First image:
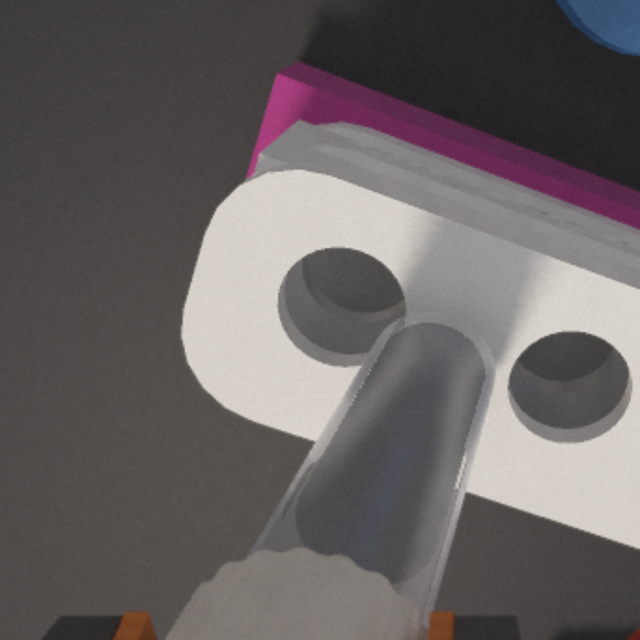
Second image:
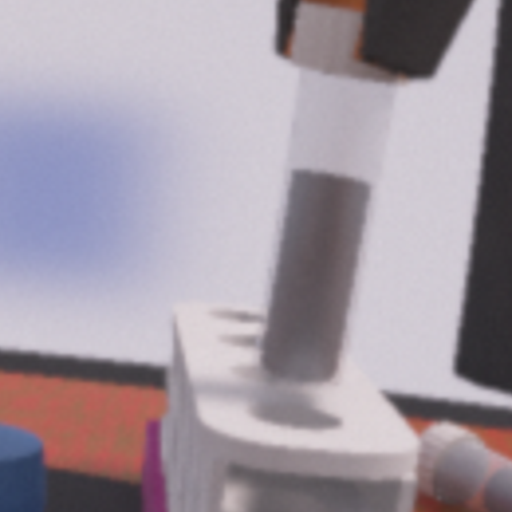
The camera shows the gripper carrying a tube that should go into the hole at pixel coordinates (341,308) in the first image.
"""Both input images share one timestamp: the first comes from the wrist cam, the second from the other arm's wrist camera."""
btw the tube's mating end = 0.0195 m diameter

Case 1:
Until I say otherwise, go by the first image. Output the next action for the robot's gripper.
Swing the tube's tail end 6° right, pivoting on its tip. Move the tube 16.3 mm left and 2.9 mm closer to the camera. Then push it straight in.
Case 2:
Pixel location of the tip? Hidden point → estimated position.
(433, 368)
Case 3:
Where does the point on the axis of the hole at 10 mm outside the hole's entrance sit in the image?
(330, 333)
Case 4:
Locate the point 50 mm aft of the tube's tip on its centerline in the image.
(351, 563)
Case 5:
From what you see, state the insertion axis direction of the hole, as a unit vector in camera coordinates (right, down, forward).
[0.00, -0.36, 0.93]
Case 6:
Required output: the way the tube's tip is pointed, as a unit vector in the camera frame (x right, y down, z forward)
[0.10, -0.36, 0.93]
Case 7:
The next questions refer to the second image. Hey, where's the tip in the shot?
(296, 375)
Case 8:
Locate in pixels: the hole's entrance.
(294, 416)
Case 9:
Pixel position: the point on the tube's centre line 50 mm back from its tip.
(337, 144)
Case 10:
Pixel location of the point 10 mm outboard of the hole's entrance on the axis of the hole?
(300, 368)
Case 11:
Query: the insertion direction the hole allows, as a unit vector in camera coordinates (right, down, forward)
[-0.09, 0.94, 0.32]
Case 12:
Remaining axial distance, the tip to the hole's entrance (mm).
5.1 mm
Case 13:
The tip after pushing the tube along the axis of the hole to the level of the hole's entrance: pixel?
(293, 398)
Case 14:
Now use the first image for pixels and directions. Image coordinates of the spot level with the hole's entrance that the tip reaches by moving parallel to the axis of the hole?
(436, 354)
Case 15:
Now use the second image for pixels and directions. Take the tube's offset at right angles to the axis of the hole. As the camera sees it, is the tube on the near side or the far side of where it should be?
the far side
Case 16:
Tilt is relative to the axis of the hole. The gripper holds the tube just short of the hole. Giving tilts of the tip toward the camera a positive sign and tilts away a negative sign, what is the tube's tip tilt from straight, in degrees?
-5°
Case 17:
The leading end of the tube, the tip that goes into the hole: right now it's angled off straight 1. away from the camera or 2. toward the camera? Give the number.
1
